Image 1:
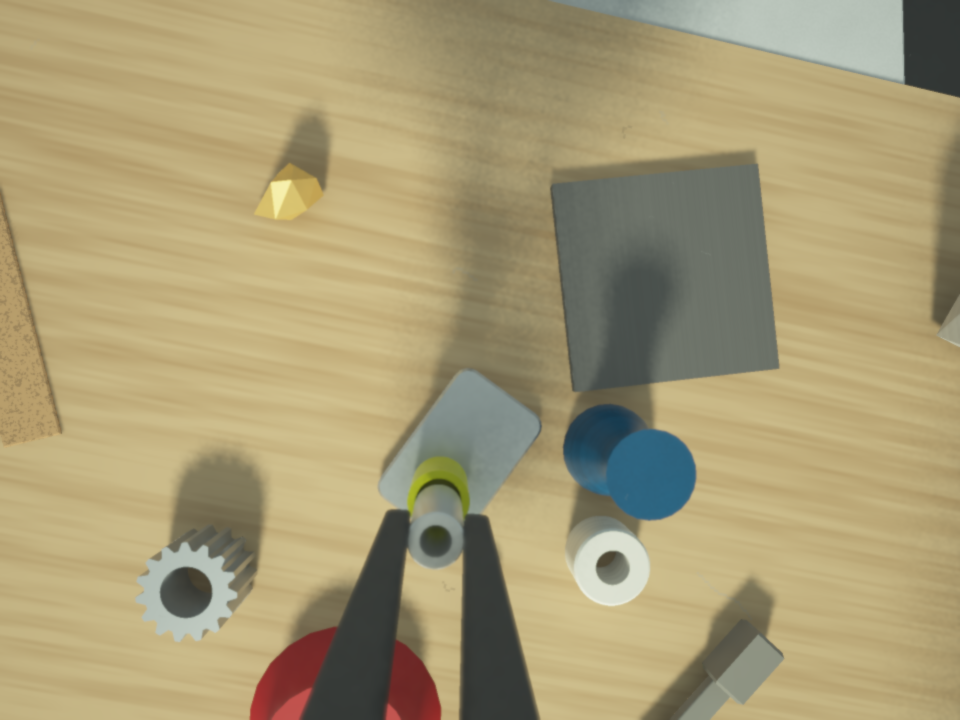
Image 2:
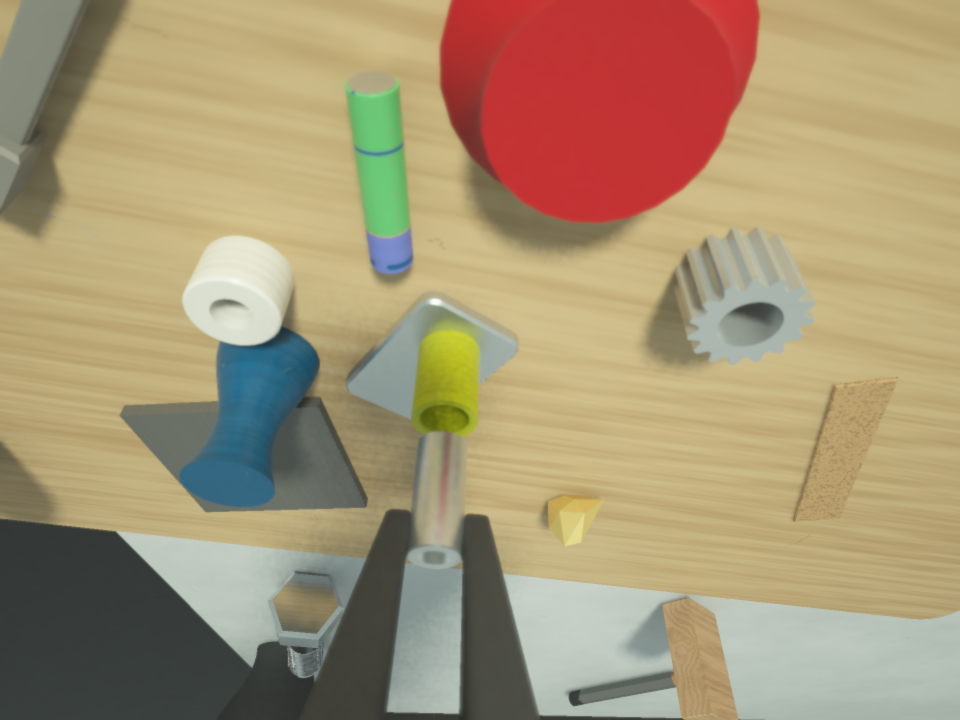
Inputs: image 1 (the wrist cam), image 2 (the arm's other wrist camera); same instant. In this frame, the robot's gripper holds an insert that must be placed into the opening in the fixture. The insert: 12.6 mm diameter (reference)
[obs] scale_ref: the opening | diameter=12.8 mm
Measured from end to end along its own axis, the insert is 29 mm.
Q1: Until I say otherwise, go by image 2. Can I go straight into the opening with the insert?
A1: Yes. It's lined up and straight, so push it straight in.
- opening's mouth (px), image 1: [438, 501]
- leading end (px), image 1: [438, 508]
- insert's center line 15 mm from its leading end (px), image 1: [437, 523]
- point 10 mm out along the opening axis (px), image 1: [437, 510]
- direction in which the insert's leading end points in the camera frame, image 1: [-0.05, 0.00, 1.00]
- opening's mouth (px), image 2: [444, 420]
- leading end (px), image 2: [442, 445]
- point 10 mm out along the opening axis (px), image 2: [442, 453]
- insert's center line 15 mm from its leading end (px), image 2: [438, 499]
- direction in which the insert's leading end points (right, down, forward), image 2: [0.02, -0.75, 0.66]
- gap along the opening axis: 7.6 mm
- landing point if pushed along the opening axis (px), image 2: [444, 420]
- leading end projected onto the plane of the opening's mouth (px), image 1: [438, 501]
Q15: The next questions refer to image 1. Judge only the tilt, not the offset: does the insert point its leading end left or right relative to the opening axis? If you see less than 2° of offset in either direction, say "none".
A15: none
